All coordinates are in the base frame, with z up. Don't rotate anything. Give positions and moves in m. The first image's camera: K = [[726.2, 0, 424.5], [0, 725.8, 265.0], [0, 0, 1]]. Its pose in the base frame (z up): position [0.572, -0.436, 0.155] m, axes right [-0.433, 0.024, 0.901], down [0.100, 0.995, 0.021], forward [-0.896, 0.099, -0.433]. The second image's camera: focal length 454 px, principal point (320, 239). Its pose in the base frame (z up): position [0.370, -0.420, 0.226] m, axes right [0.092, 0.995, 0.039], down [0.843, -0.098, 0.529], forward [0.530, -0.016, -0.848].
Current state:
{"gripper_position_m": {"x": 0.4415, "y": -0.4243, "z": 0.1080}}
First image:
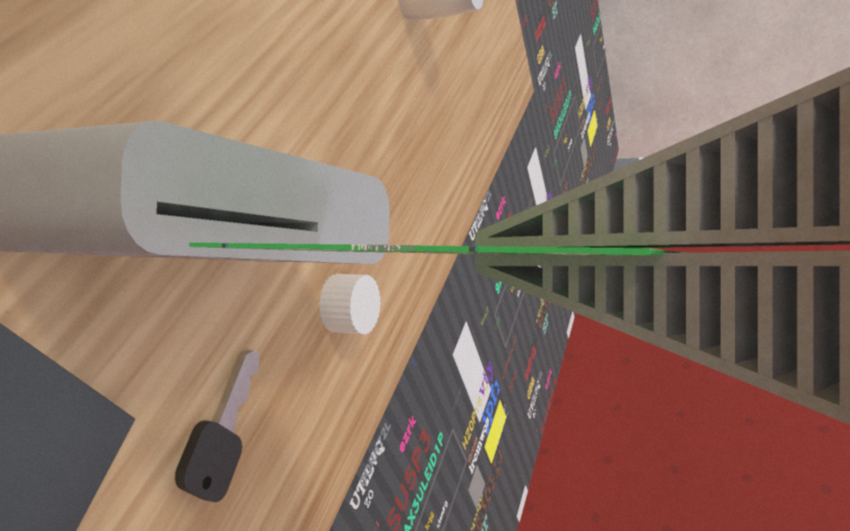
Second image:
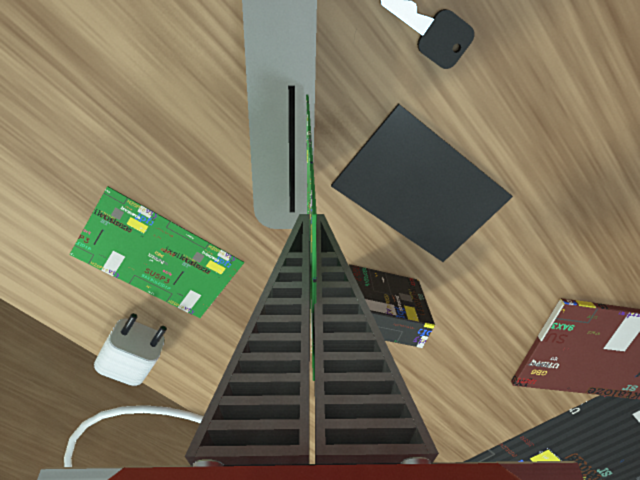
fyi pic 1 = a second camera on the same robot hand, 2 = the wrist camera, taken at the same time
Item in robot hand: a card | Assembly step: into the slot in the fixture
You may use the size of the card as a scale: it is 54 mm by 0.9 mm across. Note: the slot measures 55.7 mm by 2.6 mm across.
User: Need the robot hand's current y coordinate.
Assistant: -0.4243 m
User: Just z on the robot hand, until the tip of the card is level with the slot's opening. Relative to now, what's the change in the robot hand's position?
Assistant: {"x": 0.0000, "y": 0.0000, "z": -0.0086}
